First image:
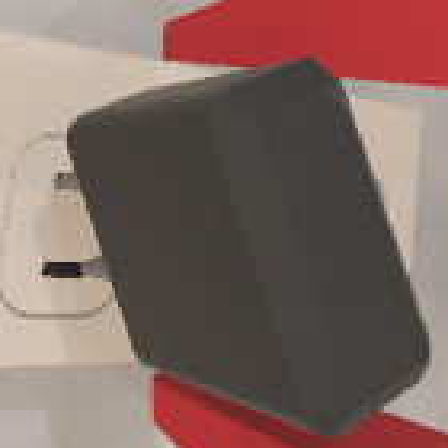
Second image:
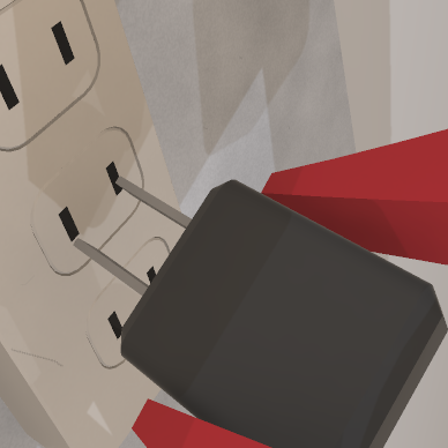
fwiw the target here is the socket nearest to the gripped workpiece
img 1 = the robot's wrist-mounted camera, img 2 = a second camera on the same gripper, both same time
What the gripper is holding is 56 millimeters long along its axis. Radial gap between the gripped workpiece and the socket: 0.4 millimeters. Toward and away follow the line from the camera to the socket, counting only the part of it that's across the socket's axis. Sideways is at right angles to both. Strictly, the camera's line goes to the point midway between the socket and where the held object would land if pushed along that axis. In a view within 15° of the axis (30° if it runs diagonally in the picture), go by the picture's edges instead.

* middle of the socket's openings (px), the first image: (69, 225)
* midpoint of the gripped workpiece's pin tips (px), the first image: (85, 218)
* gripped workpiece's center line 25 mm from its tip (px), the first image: (171, 225)
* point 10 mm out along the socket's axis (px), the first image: (104, 238)
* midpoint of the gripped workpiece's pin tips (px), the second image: (104, 215)
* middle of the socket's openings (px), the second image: (92, 200)
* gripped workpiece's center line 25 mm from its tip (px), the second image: (213, 287)
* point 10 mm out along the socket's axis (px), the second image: (133, 216)
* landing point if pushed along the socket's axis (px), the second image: (86, 207)
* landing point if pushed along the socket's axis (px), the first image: (70, 213)
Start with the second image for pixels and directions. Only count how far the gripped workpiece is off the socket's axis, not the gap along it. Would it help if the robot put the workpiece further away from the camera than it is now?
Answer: Yes
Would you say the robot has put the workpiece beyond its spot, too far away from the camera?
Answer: No
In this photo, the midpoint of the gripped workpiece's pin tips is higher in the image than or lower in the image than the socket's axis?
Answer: lower
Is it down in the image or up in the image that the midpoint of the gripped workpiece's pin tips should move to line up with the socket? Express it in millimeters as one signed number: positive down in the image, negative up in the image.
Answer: -1.6
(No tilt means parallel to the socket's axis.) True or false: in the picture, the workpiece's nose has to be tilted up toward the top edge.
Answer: False
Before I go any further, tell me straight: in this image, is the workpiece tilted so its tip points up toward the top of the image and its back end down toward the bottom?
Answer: Yes
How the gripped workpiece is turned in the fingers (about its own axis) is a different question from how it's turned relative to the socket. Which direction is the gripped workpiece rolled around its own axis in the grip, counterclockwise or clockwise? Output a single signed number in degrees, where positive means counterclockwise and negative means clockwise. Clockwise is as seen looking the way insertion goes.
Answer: +17
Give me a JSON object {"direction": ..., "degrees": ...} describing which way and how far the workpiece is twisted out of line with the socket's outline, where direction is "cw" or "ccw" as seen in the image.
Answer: {"direction": "ccw", "degrees": 25}
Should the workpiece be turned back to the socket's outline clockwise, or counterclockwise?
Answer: clockwise
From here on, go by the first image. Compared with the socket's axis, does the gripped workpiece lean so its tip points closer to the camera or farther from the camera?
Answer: farther
